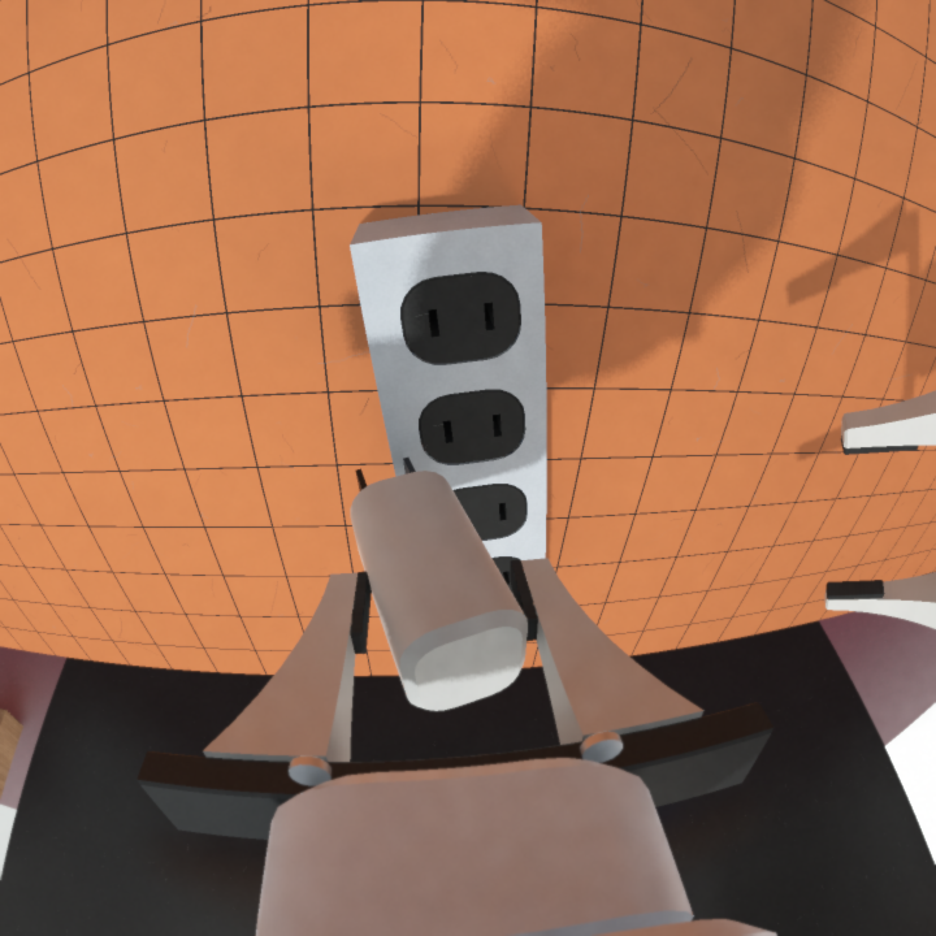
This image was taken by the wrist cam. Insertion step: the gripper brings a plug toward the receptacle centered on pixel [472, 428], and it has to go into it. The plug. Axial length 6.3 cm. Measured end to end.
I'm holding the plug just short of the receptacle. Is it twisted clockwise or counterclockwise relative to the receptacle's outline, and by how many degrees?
Clockwise, 3.3 degrees.
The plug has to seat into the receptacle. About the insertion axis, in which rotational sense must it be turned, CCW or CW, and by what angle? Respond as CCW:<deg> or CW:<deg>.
CCW:3.3
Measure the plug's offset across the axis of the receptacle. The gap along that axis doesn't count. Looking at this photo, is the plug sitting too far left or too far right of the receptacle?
It's sitting too far left.
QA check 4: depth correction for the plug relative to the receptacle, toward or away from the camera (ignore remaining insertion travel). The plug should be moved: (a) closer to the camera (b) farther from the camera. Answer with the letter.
a
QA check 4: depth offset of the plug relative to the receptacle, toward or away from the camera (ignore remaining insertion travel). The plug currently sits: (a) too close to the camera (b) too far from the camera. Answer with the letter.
b
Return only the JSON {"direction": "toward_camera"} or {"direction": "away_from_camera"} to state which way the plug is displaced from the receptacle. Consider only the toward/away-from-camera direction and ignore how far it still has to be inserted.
{"direction": "away_from_camera"}
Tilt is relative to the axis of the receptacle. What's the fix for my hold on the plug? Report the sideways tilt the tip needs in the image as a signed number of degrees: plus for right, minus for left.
15.2°
